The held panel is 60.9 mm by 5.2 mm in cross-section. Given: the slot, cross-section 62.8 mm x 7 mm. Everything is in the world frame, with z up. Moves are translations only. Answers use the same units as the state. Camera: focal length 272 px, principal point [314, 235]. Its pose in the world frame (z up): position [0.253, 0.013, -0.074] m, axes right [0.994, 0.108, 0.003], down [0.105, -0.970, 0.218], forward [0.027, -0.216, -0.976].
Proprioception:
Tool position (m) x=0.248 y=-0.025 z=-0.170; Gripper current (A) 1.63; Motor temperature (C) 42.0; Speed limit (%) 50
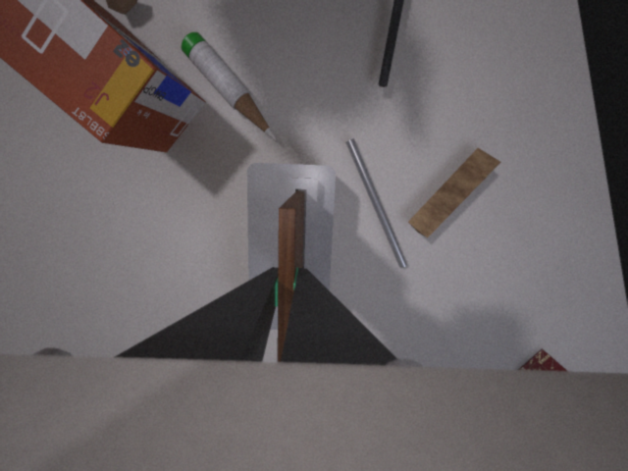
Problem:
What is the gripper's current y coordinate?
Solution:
-0.025

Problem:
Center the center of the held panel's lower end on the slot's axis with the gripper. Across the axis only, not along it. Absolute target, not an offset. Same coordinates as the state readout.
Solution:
x=0.248 y=-0.025 z=-0.170

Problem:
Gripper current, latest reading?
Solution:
1.63 A
